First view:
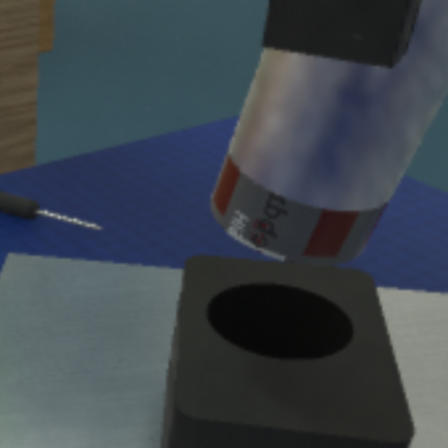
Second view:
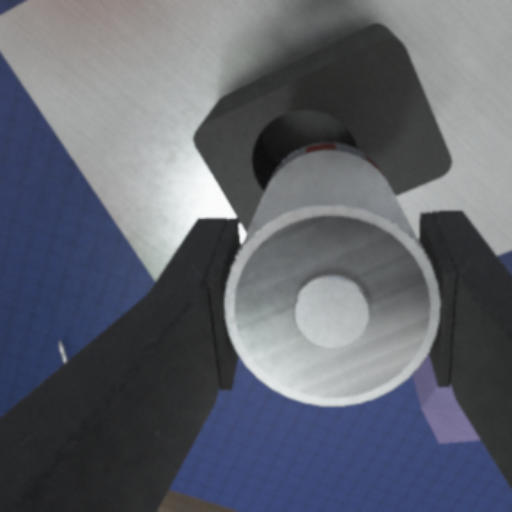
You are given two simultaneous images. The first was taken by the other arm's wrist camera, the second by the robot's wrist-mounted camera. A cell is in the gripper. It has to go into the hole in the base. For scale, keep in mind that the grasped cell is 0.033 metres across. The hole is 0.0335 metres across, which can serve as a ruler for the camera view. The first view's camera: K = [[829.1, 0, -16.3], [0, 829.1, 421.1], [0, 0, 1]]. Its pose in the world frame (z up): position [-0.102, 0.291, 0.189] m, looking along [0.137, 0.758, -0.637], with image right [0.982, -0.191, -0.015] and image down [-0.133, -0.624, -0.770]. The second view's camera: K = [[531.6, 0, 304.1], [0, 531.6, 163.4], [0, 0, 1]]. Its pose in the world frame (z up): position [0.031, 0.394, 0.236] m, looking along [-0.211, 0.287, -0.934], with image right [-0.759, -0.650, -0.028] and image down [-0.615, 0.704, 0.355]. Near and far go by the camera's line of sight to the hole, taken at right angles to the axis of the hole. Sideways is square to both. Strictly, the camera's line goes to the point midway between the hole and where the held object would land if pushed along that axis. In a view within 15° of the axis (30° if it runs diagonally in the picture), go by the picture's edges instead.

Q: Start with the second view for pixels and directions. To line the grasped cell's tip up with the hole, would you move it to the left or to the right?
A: left
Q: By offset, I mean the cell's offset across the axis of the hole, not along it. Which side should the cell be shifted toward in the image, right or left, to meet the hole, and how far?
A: Left, 6.7 mm
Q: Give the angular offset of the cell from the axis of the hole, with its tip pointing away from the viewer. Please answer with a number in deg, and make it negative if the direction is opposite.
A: +10
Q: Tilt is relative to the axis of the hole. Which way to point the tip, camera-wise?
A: Toward the camera.
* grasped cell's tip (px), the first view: (286, 221)
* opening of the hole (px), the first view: (278, 319)
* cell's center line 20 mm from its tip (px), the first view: (325, 132)
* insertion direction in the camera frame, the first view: [0.02, 0.77, 0.64]
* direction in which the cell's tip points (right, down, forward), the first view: [-0.12, 0.70, 0.71]
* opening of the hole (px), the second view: (305, 162)
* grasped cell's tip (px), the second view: (328, 204)
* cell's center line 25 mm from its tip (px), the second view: (329, 234)
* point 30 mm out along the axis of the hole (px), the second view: (302, 203)
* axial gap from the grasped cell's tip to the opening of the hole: 27.2 mm
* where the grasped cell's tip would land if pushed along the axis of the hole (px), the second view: (327, 166)
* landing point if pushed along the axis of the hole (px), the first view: (260, 329)
